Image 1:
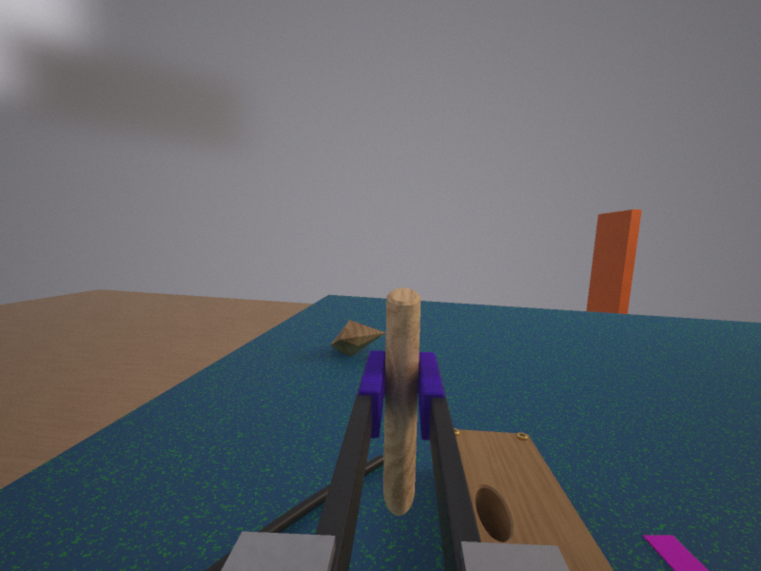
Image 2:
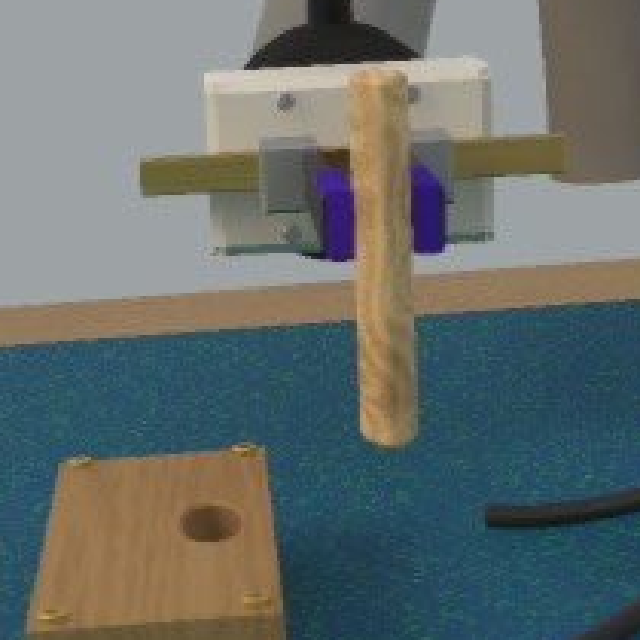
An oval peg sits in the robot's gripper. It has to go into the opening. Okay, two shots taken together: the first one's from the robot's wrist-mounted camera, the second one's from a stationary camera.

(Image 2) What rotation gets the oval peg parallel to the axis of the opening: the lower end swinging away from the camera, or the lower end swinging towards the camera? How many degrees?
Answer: Away, 2°
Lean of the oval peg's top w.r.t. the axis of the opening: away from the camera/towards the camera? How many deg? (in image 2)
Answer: Away, 2°
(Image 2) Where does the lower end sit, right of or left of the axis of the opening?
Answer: Right
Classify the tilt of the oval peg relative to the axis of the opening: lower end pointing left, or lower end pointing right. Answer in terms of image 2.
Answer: Left
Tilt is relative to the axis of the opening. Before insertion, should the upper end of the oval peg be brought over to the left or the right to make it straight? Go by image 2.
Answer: left
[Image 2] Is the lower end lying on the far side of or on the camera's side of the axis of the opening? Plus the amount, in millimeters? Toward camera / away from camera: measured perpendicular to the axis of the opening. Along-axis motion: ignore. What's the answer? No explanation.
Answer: Far side, 10.8 mm
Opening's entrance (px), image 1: [492, 510]
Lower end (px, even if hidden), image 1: [399, 488]
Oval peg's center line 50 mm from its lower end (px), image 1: [401, 375]
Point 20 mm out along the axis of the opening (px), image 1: [496, 469]
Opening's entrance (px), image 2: [211, 520]
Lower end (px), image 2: [389, 434]
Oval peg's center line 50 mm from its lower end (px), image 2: [382, 220]
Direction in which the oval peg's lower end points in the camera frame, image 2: [0.06, 0.97, 0.24]
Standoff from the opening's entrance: 14.7 mm
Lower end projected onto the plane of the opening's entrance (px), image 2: [392, 494]
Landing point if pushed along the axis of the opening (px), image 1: [397, 520]
